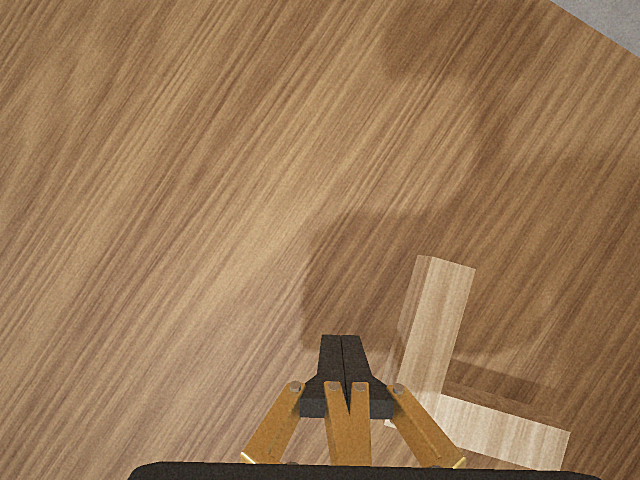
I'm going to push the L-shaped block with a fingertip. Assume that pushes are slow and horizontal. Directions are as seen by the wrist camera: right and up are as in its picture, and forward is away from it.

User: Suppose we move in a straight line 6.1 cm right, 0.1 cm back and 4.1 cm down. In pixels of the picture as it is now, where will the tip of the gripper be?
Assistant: [457, 421]

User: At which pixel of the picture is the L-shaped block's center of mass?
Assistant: [450, 375]

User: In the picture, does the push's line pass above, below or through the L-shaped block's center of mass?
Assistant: Below it

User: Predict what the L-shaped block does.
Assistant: It slides, and turns counterclockwise by about 35° (seen from above).
